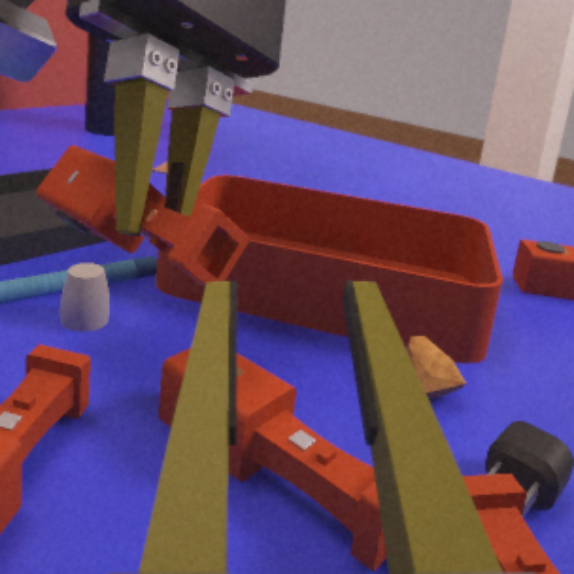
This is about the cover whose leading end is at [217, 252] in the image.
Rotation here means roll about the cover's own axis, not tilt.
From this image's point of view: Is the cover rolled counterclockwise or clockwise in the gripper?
Clockwise

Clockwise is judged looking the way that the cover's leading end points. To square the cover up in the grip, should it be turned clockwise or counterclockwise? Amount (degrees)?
20 degrees clockwise
